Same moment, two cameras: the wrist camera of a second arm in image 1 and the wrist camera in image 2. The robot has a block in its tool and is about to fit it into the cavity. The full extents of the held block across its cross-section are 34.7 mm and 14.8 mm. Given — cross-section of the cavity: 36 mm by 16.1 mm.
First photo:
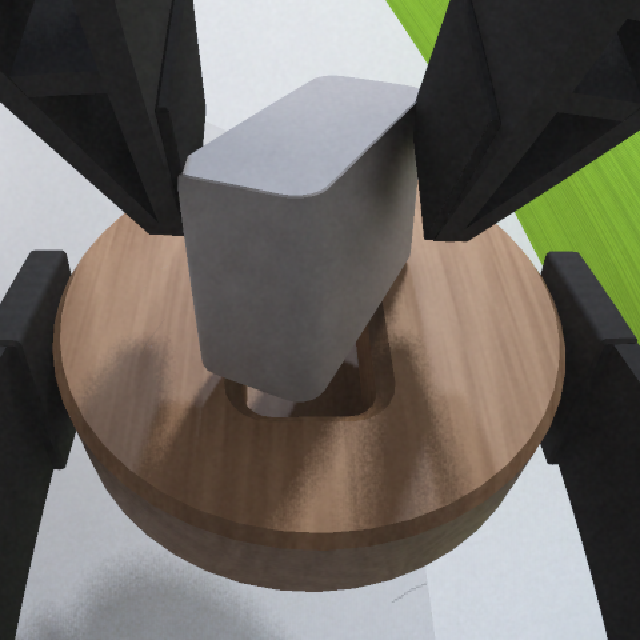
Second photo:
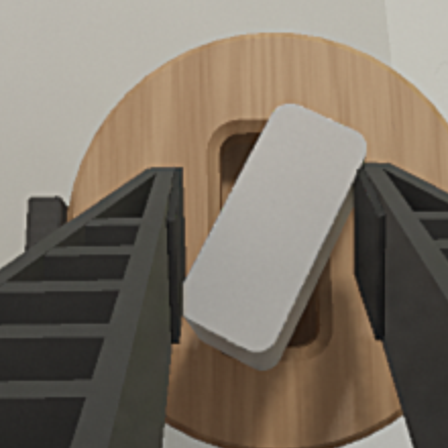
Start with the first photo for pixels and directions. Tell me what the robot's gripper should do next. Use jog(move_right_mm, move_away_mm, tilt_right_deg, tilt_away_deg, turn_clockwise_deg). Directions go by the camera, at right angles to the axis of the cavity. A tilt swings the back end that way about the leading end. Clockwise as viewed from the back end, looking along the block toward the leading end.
jog(-1.6, 3.5, 3, -9, -28)
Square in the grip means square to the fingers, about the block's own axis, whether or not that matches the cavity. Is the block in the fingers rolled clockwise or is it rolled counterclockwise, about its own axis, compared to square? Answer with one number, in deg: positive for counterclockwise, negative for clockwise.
-28
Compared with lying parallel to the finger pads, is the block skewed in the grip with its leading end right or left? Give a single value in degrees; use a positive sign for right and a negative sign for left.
3
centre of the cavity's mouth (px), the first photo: (306, 294)
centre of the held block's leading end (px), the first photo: (318, 299)
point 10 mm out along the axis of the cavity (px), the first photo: (309, 236)
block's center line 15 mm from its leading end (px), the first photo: (319, 192)
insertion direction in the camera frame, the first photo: [0.00, 0.70, 0.71]
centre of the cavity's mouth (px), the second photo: (268, 236)
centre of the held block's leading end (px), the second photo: (277, 257)
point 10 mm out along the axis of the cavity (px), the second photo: (269, 231)
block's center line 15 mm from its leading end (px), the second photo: (275, 236)
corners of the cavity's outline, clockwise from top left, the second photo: (218, 131), (312, 129), (321, 347), (222, 349)
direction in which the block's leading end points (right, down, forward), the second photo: [0.09, 0.37, 0.93]
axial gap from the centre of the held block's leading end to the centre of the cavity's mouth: 2.7 mm
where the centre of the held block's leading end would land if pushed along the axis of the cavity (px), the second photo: (277, 258)
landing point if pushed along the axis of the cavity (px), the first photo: (317, 314)
